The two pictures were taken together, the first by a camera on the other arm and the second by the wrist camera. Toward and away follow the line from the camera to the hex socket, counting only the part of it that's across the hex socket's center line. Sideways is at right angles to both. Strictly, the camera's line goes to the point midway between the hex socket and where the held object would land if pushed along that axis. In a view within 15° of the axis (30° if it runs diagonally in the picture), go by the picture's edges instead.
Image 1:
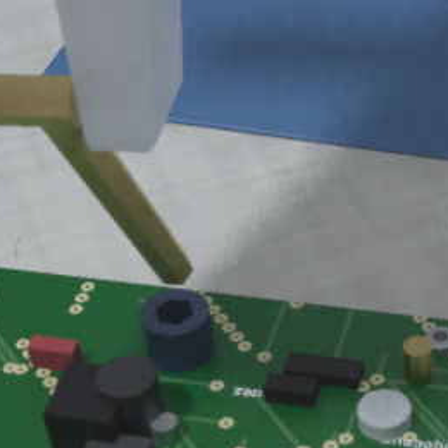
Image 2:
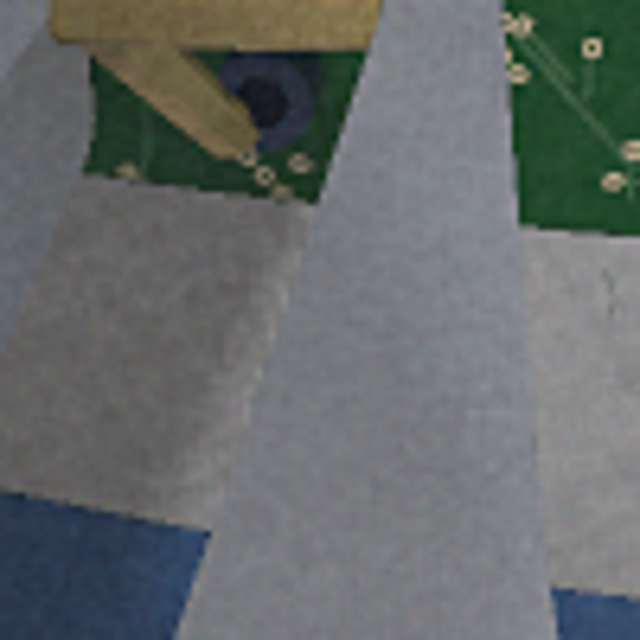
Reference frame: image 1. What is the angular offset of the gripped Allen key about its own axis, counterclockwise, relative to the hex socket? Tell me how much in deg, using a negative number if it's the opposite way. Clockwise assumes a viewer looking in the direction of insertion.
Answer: 6
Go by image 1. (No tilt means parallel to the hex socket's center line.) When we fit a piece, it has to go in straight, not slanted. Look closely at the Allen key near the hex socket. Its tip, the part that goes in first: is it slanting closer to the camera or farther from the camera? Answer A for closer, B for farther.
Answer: B
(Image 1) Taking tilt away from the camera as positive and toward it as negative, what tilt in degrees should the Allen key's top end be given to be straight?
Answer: +29°
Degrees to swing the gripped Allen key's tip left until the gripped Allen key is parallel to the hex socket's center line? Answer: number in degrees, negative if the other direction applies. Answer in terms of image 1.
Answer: 10
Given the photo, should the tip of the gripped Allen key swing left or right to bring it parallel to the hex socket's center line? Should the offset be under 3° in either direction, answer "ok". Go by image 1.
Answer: Left
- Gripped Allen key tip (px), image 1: (175, 269)
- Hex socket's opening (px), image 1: (174, 311)
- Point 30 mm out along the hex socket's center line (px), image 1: (134, 113)
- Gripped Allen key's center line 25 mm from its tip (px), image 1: (121, 195)
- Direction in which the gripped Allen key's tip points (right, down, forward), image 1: [0.09, 0.19, 0.98]
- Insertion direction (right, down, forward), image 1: [0.04, 0.67, 0.74]
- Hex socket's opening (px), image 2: (261, 102)
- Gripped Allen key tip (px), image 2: (232, 133)
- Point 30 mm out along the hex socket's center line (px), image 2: (196, 254)
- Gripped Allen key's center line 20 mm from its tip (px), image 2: (185, 91)
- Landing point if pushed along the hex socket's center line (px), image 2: (246, 101)
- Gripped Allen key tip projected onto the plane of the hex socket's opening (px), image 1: (183, 312)
